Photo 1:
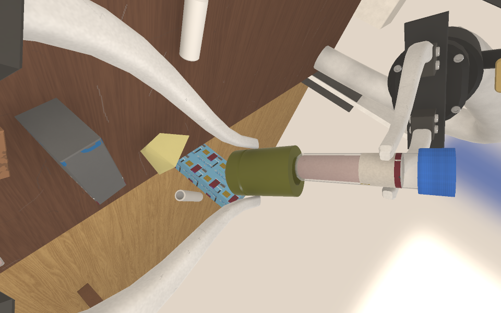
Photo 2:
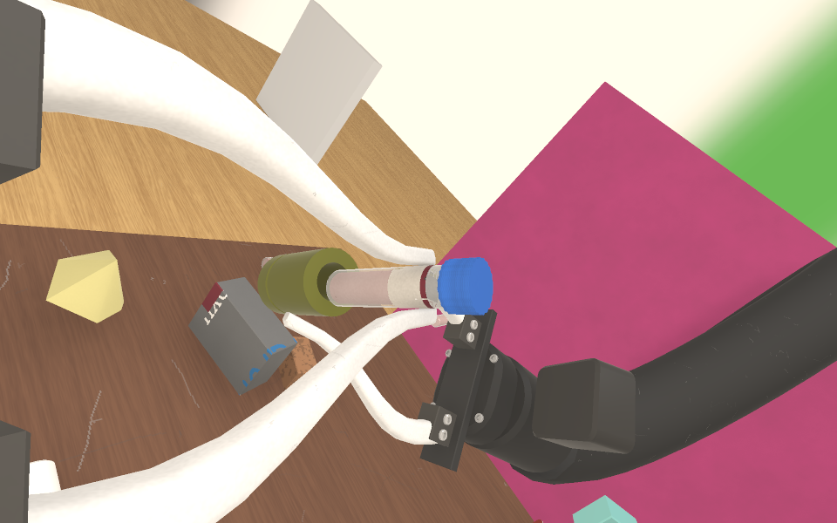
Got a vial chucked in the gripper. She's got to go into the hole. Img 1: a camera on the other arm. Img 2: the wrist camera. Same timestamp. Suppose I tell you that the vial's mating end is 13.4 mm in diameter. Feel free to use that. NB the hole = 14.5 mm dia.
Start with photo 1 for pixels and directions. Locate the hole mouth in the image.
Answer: [297, 170]
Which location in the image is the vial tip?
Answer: [300, 166]
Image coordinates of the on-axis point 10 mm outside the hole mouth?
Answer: [317, 170]
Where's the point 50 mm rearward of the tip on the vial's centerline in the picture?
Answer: [428, 171]
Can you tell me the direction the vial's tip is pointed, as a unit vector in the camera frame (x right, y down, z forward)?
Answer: [-0.79, -0.01, 0.62]
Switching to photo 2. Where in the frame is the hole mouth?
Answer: [333, 281]
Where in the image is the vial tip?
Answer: [338, 288]
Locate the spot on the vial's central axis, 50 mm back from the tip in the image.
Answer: [459, 286]
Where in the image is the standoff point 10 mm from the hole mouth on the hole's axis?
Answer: [350, 281]
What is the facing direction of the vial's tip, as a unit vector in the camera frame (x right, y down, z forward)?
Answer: [-0.83, 0.05, 0.55]
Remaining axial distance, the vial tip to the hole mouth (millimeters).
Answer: 2.3 mm
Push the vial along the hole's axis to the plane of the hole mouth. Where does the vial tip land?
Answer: [334, 288]
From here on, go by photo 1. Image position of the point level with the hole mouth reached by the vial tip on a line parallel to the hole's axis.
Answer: [296, 166]
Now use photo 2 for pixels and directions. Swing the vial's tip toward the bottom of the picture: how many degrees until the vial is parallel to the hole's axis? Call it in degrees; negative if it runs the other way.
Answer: +1
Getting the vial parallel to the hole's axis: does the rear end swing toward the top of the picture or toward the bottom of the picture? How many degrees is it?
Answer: Up, 1 degree
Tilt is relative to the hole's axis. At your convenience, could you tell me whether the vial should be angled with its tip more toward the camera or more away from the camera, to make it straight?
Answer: Away
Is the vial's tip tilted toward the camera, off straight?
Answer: Yes.
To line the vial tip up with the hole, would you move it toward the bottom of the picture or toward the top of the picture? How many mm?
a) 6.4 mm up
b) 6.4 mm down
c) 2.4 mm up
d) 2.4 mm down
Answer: c
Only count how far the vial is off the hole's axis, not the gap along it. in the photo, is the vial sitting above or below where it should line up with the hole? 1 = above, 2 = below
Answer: 2
